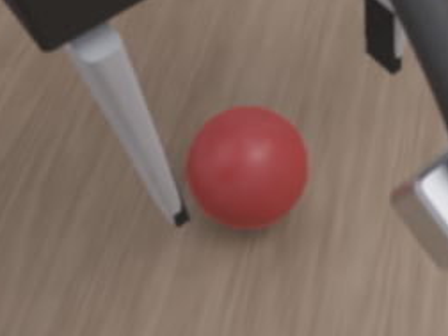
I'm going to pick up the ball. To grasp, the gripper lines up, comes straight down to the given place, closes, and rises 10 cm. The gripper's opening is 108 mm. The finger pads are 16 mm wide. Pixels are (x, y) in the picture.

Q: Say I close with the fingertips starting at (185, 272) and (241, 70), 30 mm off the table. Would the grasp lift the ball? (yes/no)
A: yes
